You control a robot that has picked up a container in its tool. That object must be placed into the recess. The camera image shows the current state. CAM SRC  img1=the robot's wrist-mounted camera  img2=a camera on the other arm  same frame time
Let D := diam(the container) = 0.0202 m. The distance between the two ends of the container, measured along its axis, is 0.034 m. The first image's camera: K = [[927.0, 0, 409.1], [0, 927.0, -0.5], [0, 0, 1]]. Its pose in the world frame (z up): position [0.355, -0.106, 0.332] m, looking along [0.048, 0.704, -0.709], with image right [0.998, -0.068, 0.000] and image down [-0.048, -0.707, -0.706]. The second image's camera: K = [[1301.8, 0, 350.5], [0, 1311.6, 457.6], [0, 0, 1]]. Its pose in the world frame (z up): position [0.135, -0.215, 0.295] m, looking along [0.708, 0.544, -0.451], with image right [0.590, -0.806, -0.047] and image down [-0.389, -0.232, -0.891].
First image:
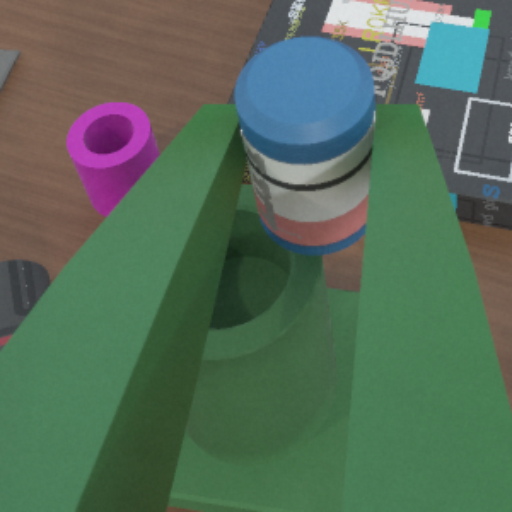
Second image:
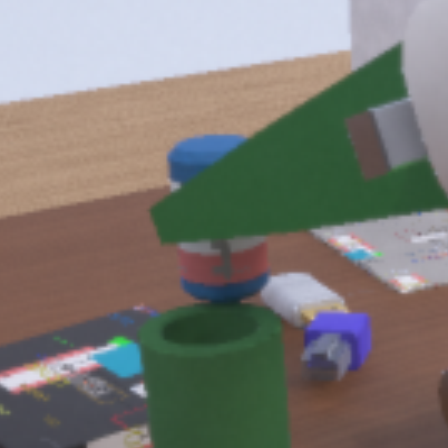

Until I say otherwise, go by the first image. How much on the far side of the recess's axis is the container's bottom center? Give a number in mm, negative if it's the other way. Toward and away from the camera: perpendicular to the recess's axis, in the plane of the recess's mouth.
+5.1
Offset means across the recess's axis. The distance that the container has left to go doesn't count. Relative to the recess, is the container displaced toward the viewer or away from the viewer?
Away from the viewer
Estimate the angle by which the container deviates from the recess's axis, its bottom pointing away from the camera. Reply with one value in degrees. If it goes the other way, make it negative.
0
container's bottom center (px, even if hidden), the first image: (319, 207)
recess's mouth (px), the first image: (225, 264)
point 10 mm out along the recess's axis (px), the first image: (216, 231)
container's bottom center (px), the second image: (226, 290)
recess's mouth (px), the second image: (209, 326)
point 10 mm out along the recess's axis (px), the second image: (205, 282)
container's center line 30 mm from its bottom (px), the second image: (214, 160)
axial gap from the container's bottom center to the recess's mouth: 1.8 mm
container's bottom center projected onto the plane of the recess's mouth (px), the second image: (227, 298)
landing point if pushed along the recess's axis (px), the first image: (320, 213)
